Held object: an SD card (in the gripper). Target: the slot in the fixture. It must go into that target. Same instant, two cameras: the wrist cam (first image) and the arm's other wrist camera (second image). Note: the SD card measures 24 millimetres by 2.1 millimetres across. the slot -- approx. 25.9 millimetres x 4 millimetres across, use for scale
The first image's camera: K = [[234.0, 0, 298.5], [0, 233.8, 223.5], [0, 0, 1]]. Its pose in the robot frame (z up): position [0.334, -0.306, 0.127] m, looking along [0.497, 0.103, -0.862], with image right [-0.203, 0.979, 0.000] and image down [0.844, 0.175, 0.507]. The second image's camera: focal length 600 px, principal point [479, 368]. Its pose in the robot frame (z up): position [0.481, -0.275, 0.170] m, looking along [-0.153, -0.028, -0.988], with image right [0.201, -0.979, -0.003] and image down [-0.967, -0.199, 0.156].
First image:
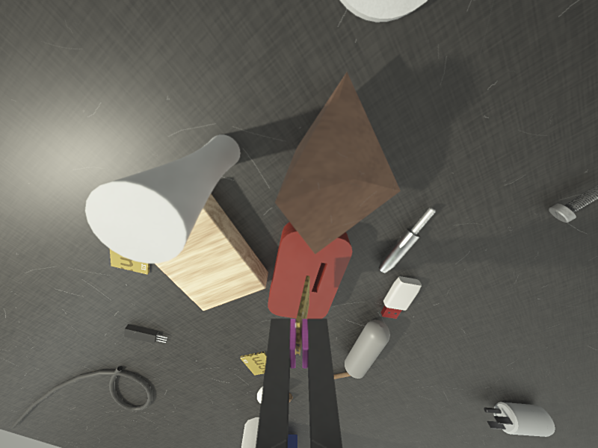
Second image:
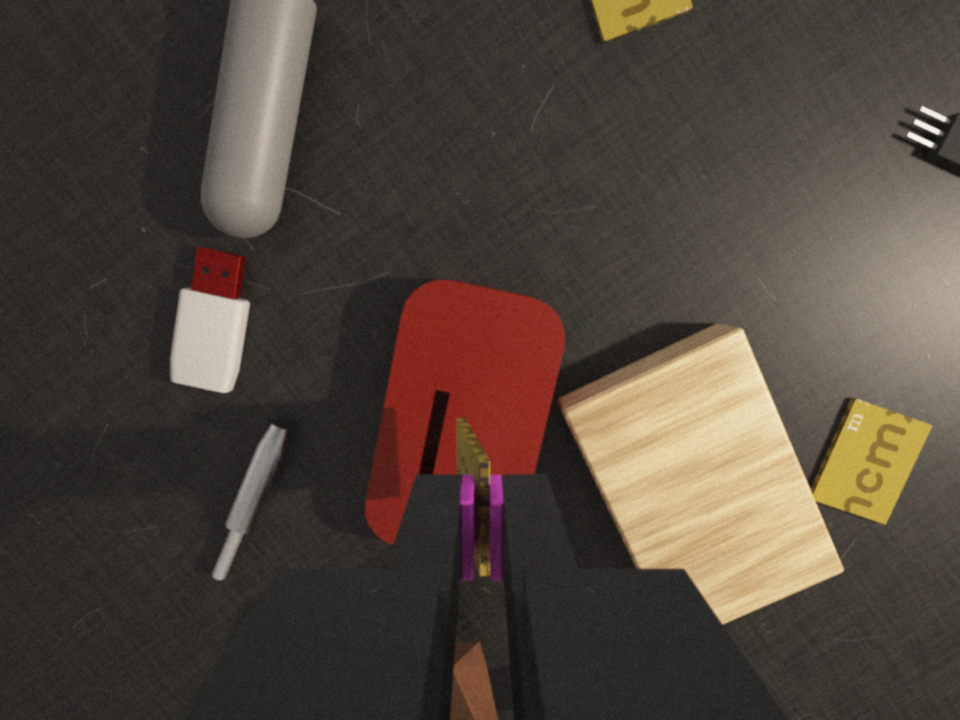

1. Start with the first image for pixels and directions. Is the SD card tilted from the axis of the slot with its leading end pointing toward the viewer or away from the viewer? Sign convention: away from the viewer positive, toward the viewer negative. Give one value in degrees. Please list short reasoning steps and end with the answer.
If it were straight, the SD card would be seen about 47° from end-on
It's seen about 45° from end-on
Its rear end leans 47 - 45 = 2° toward the viewer, so its leading end points away from the viewer
Final answer: 2
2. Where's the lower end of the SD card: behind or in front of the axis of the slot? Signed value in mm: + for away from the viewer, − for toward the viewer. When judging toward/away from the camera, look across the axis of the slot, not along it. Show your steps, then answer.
The first image: leading end at [307, 291], slot at [319, 278]
The second image: leading end at [460, 464], slot at [433, 437]
Let g be the gap along the axis, d the offset away from the first image's camera, and s the offset to the right in the first image
s ≈ -7.6 mm
In the first image it looks 6.8 mm out along the axis: 0.69 g + 0.72 d + 0.03 s = 6.8
In the second image it looks 4.5 mm out along the axis: 0.28 g - 0.89 d + 0.35 s = 4.5
Solving: g = 14.0 mm, d = -3.6 mm
Final answer: -3.6
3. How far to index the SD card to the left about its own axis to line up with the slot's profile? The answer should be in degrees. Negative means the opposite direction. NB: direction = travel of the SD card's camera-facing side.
-12
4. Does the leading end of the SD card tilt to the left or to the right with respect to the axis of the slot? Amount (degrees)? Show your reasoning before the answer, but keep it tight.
Leading end at [307, 291]
30 mm back along its center line: [298, 336]
If it were straight, that would be at [309, 338]
The difference has a component of 11.0 px to the left
At about 2.09 px/mm, that's 11.0 / 2.09 = 5.3 mm
Its rear end leans asin(5.3 / 30) = 10° that way, so its leading end points to the right
Final answer: Right, 10°
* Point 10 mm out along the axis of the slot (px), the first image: [320, 289]
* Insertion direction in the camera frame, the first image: [0.00, -0.51, 0.86]
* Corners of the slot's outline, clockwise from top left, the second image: [435, 389], [450, 392], [431, 484], [416, 481]
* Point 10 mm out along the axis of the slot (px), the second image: [429, 448]
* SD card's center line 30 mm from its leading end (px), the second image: [482, 515]
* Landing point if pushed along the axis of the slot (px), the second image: [462, 448]
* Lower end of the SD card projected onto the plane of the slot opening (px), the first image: [306, 274]
